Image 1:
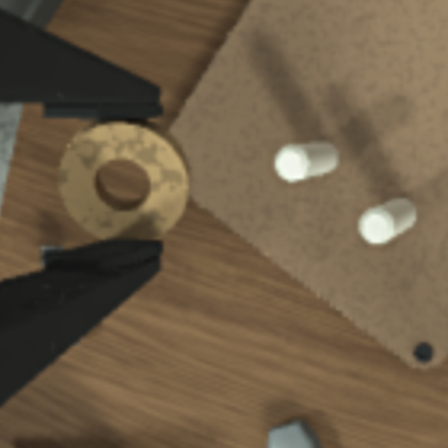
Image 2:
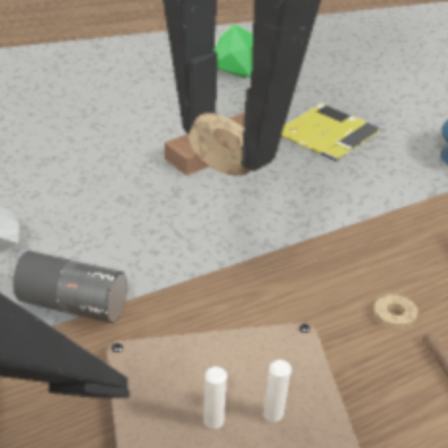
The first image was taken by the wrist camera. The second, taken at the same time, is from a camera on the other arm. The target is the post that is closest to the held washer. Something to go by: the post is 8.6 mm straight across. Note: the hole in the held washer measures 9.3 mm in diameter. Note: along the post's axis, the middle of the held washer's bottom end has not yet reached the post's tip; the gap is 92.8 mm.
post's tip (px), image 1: (289, 163)
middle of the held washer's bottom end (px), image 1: (127, 174)
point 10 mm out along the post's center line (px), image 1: (277, 165)
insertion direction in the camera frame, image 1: [0.33, 0.00, 0.94]
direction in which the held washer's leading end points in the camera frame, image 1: [0.06, -0.34, 0.94]
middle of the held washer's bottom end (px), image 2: (221, 151)
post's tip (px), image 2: (215, 372)
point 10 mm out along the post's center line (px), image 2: (216, 355)
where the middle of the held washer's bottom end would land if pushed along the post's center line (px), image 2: (212, 367)
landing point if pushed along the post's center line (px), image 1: (294, 150)
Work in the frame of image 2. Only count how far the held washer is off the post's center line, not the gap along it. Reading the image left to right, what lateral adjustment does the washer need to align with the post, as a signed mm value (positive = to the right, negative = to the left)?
+2 mm
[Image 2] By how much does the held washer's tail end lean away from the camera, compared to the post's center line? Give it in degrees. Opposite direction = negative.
-3
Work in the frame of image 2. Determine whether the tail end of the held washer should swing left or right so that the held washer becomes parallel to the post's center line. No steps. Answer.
left
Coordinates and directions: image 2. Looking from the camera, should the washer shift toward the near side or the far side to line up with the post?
Near side
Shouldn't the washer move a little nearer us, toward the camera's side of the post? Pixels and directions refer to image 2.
Yes
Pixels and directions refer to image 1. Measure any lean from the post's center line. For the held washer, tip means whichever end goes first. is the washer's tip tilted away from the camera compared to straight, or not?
yes
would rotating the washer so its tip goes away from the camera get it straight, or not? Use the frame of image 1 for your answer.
no
